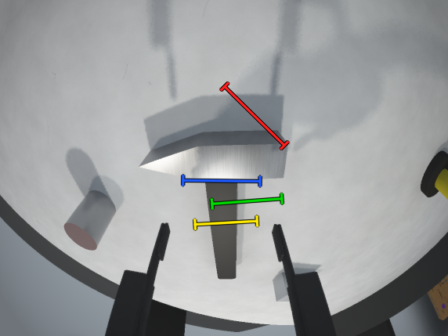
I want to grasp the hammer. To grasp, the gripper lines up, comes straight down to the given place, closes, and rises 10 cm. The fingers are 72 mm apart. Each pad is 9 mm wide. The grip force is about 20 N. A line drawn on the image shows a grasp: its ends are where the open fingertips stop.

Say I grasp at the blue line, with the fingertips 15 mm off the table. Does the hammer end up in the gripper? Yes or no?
Yes
